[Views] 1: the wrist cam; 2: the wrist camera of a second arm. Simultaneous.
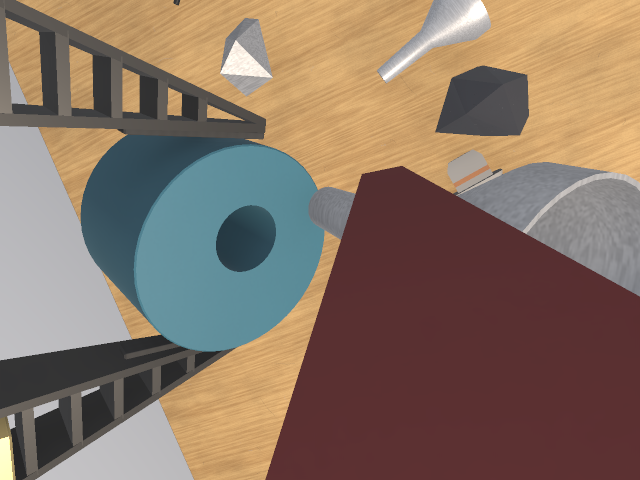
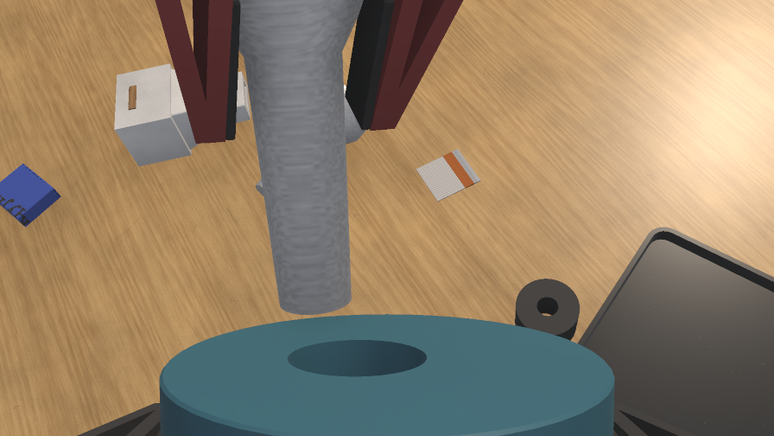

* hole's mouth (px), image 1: [247, 239]
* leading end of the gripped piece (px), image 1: [326, 207]
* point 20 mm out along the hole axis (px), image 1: [296, 267]
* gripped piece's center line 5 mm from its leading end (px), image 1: [336, 211]
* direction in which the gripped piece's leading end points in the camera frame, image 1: [-0.49, -0.27, 0.83]
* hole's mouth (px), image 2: [357, 356]
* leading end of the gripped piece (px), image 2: [315, 300]
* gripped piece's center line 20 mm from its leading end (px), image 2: [304, 174]
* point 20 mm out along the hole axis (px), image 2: [356, 196]
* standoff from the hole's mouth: 2.8 mm
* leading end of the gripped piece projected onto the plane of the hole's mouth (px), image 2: [315, 318]
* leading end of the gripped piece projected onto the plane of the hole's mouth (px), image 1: [319, 204]
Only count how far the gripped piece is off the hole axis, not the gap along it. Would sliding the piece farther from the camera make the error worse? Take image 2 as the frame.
Yes
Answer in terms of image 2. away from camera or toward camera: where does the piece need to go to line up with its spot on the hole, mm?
toward camera, 23.1 mm
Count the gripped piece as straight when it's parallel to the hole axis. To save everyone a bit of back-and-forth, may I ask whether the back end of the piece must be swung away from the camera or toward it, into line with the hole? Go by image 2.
Away
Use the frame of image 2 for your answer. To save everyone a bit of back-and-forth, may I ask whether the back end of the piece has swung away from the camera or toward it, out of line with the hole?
Toward
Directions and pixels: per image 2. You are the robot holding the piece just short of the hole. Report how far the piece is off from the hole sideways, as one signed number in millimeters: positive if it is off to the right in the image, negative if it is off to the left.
-5.7 mm
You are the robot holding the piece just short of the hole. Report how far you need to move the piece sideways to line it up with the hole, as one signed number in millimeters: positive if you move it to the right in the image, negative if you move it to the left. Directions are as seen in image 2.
+5.7 mm
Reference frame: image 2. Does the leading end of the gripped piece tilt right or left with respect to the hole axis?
right
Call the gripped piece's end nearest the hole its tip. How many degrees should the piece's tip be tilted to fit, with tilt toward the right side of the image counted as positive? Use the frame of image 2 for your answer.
-4°
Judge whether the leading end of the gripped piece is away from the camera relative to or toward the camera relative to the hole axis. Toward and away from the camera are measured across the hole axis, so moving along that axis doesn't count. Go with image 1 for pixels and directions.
away
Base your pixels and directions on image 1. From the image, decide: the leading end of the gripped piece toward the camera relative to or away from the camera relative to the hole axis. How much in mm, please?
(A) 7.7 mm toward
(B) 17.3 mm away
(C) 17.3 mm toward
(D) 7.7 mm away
B
